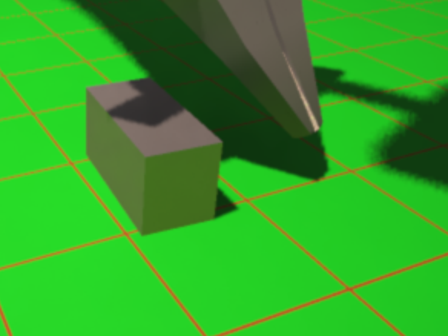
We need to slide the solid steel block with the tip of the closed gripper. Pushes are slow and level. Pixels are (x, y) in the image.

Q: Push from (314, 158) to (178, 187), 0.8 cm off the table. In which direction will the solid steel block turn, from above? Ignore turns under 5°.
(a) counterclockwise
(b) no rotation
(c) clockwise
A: c
